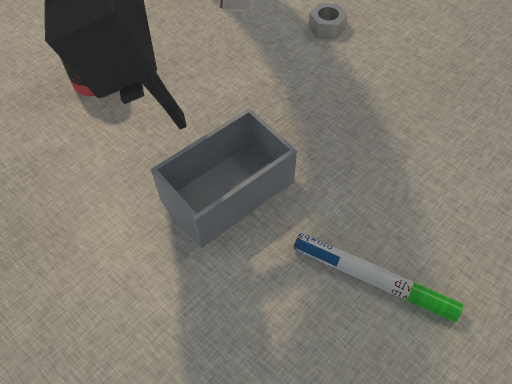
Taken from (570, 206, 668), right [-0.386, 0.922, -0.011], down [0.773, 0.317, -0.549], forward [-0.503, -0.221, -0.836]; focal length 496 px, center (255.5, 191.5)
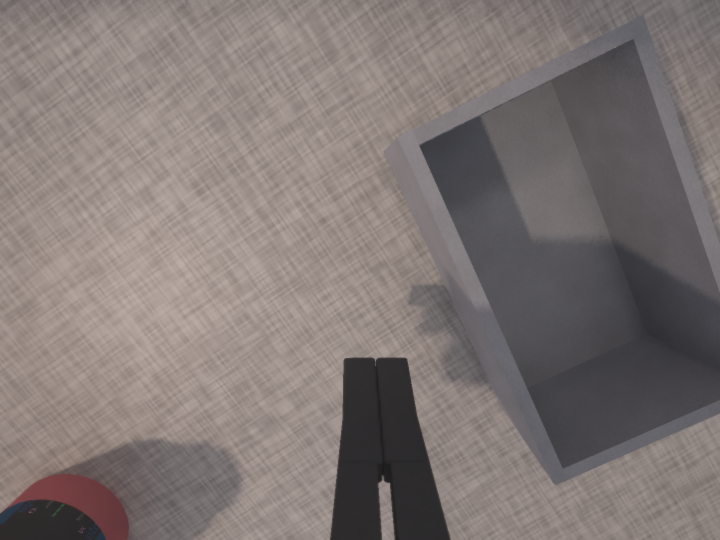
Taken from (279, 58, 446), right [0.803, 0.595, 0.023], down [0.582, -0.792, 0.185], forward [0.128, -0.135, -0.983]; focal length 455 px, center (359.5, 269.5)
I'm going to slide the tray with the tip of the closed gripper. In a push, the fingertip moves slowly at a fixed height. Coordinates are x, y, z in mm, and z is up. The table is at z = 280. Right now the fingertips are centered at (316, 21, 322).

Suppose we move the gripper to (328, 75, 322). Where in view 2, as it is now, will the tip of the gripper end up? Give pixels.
(529, 241)

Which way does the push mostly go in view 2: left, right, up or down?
right

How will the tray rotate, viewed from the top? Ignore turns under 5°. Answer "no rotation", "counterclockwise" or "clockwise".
clockwise

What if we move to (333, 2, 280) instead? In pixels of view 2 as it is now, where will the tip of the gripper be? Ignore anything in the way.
(375, 386)

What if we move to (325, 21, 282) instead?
(388, 338)

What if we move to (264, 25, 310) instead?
(243, 243)

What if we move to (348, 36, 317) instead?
(489, 382)

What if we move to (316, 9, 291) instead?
(350, 357)

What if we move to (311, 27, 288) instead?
(369, 308)
